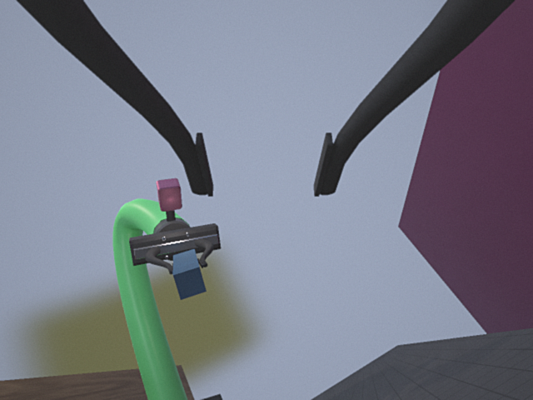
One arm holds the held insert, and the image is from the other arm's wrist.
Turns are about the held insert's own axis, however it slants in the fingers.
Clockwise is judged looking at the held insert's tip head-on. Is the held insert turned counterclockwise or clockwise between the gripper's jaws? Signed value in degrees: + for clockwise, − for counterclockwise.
-7.7
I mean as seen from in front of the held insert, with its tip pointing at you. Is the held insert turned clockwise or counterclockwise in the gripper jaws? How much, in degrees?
counterclockwise, 7.7 degrees
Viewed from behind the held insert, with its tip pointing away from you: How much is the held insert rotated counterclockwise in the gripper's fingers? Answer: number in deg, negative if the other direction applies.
-7.7
